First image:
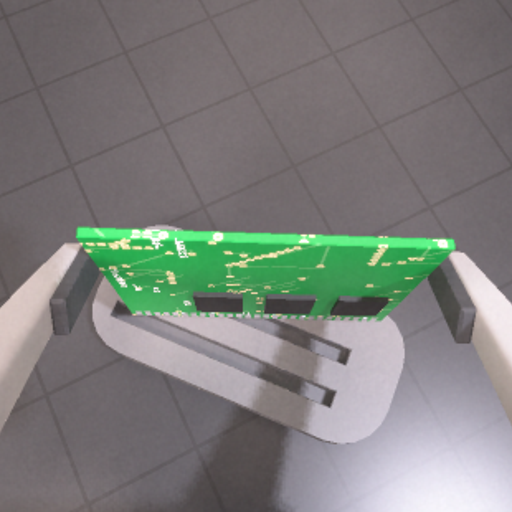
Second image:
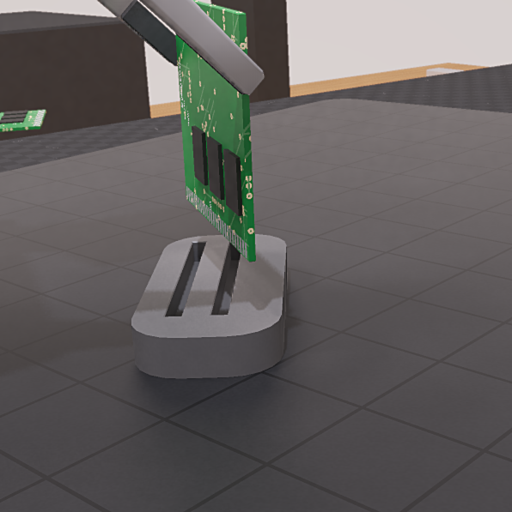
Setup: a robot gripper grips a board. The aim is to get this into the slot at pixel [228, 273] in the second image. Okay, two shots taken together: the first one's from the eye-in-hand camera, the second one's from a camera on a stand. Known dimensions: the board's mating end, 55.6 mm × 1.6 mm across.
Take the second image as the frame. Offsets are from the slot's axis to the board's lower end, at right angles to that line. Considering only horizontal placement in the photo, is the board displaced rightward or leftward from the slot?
It's displaced leftward.
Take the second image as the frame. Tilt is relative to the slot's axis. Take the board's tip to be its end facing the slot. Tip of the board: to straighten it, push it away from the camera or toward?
Toward
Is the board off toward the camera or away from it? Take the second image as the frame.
toward
